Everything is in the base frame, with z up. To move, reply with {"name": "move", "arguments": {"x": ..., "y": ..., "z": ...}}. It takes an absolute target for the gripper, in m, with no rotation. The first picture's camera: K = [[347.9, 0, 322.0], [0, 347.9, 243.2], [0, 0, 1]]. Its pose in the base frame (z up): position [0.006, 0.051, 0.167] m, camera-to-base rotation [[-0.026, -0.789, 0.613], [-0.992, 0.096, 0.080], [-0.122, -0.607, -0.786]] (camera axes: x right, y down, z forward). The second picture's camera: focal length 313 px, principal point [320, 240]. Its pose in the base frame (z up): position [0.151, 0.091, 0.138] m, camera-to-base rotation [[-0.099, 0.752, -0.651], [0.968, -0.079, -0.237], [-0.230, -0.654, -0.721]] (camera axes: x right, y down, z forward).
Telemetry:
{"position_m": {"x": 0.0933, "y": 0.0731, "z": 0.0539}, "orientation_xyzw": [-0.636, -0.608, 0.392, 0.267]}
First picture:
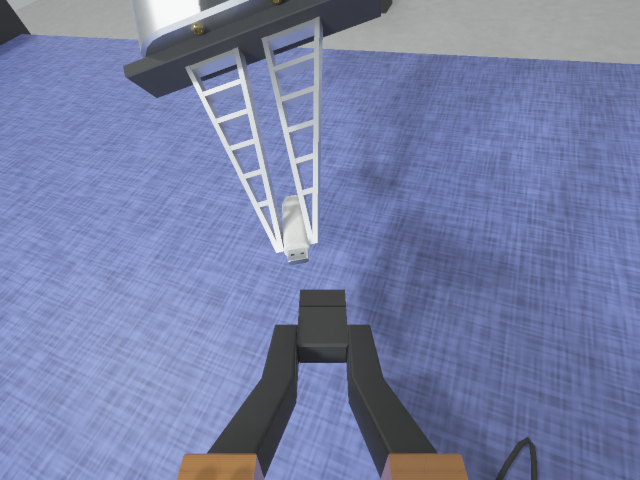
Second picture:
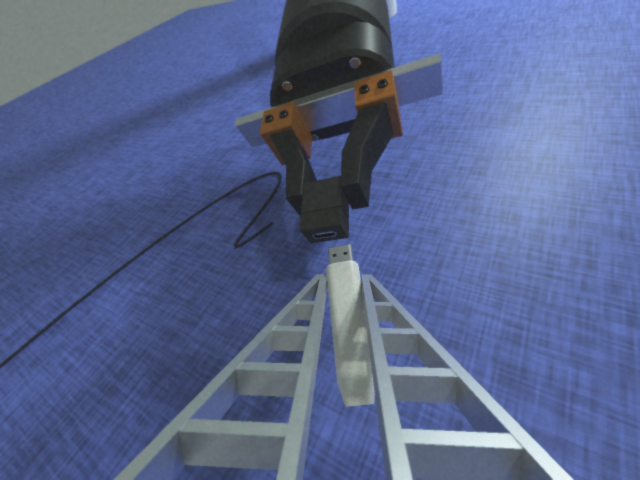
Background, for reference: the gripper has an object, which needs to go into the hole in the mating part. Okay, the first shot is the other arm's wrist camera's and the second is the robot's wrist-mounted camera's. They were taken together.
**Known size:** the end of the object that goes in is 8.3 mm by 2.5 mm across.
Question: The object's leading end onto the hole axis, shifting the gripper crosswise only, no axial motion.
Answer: {"name": "move", "arguments": {"x": 0.0913, "y": 0.0650, "z": 0.0446}}
